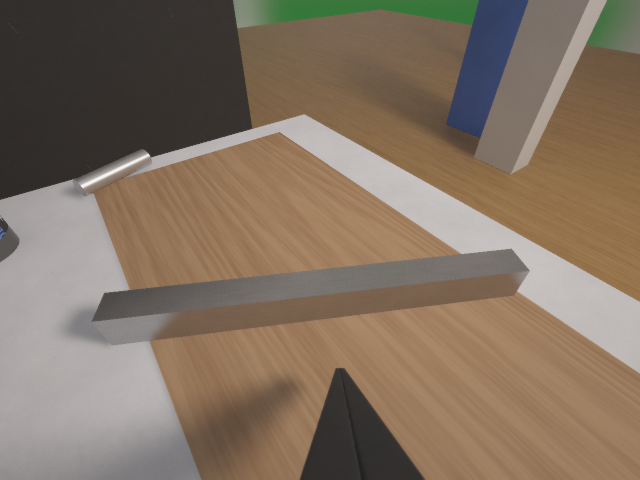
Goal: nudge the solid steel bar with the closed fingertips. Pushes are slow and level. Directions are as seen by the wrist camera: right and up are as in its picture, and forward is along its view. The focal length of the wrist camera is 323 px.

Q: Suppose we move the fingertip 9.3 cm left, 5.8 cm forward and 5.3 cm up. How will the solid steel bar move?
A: It slides, and turns clockwise by about 15° (seen from above).

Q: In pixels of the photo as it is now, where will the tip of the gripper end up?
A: (201, 264)

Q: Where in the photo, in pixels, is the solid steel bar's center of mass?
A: (323, 294)

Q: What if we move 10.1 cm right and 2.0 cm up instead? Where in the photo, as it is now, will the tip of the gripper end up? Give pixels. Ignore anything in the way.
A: (535, 336)

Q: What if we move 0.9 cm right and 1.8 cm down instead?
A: (357, 409)
